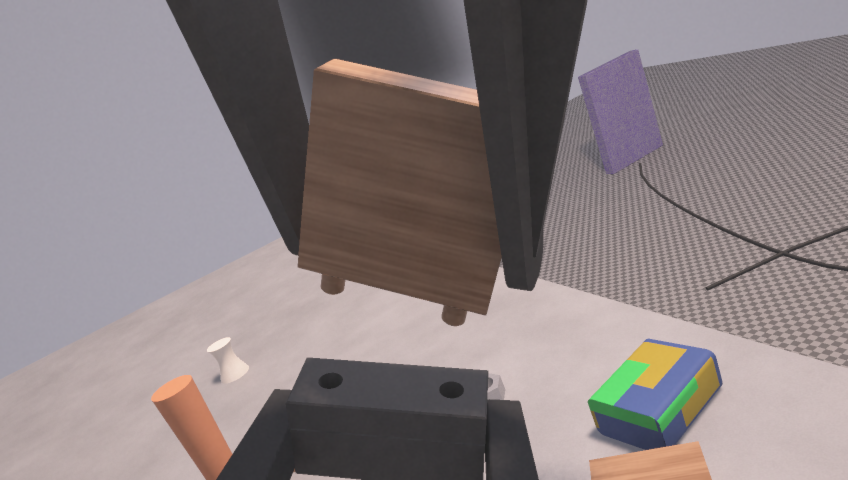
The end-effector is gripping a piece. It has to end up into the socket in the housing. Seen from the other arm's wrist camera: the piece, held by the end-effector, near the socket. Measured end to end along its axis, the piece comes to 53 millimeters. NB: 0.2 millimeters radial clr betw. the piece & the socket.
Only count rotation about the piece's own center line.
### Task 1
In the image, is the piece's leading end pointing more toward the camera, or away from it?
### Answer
away
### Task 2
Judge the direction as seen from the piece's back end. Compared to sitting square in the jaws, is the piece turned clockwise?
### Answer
no
